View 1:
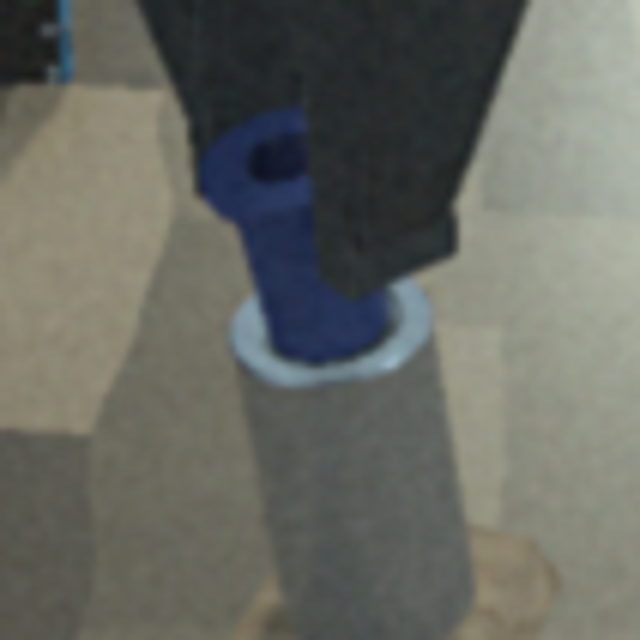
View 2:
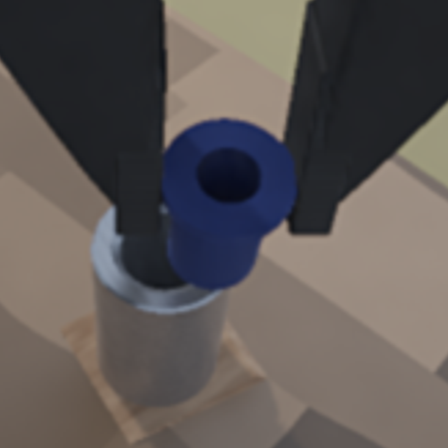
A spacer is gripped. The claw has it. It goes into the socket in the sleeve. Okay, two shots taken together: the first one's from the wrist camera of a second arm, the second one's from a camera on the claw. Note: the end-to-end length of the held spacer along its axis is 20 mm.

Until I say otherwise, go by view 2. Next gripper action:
Swing the spacer's rear end 4.9 degrees away from the viewer, pivoting on its tip. Move the spacer 6.6 mm to the left and 2.9 mm away from the viewer. Then slide it straight in.
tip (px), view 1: (327, 319)
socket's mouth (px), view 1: (329, 320)
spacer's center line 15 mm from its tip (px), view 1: (294, 198)
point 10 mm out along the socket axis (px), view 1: (314, 238)
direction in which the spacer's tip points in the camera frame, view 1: [0.24, 0.87, 0.43]
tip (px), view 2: (212, 249)
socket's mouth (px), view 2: (164, 246)
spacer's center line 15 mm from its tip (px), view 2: (224, 195)
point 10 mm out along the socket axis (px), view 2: (167, 207)
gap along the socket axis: 5.1 mm
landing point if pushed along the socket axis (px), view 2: (209, 268)
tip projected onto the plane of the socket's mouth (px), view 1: (335, 362)
